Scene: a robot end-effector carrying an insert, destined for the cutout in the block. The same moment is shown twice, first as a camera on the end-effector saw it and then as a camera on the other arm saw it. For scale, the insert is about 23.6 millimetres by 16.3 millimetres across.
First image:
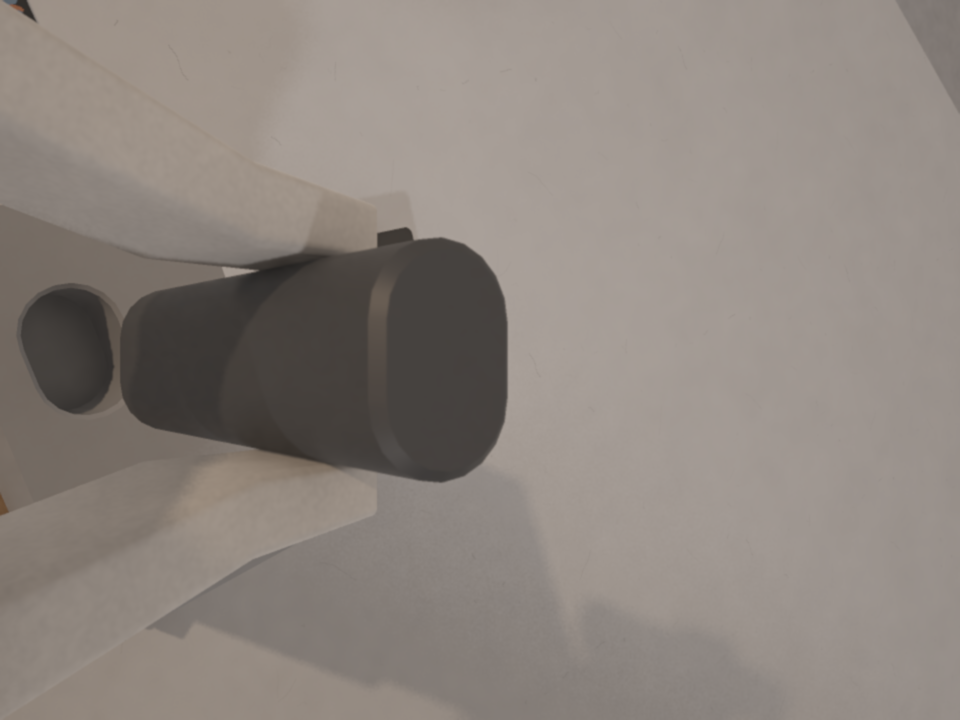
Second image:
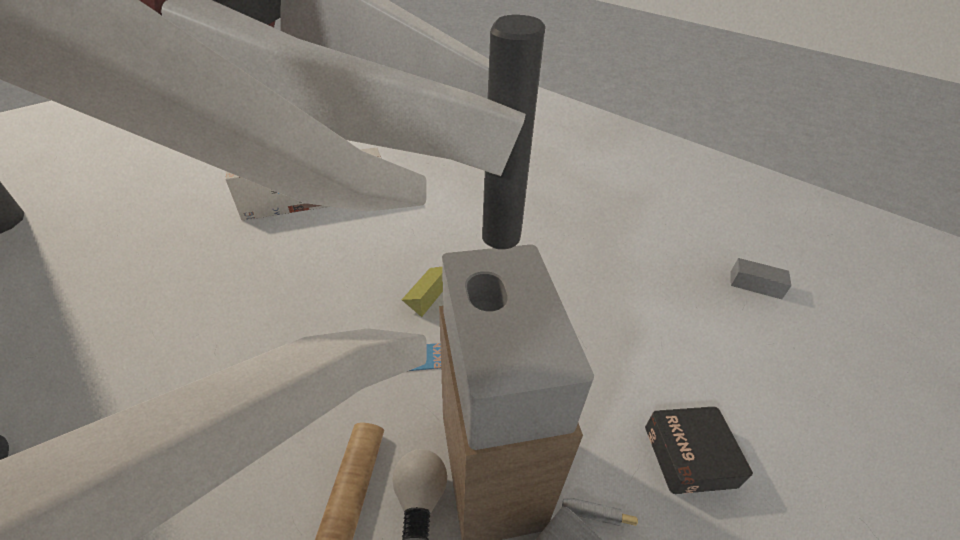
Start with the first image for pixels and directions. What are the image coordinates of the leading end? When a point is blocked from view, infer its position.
[168, 359]
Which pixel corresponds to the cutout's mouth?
[80, 351]
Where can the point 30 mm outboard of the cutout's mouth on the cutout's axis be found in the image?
[125, 349]
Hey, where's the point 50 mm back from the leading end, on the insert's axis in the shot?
[300, 359]
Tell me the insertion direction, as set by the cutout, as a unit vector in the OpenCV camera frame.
[-0.61, 0.00, 0.79]
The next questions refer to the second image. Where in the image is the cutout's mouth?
[487, 290]
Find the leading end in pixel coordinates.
[502, 233]
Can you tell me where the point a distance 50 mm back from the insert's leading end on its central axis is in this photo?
[510, 122]
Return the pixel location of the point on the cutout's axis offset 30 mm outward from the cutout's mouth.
[490, 242]
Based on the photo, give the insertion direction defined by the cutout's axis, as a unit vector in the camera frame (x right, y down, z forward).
[-0.04, 0.73, 0.68]
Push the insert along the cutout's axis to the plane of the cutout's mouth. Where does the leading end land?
[496, 294]
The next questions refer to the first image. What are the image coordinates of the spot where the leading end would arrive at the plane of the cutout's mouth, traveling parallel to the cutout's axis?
[107, 360]
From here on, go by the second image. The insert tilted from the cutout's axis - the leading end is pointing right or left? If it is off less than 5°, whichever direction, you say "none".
none
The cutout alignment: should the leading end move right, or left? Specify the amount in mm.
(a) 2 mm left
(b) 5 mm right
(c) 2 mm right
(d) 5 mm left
d
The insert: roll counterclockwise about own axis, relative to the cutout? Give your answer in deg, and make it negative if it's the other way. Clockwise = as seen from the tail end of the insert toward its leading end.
-21
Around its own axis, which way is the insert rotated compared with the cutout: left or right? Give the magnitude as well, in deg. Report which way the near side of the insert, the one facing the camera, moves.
Left, 21°
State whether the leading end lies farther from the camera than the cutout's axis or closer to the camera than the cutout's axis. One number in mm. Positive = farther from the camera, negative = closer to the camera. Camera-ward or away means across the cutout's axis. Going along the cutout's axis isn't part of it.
-2
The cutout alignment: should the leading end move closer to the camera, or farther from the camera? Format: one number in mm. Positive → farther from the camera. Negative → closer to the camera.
+2
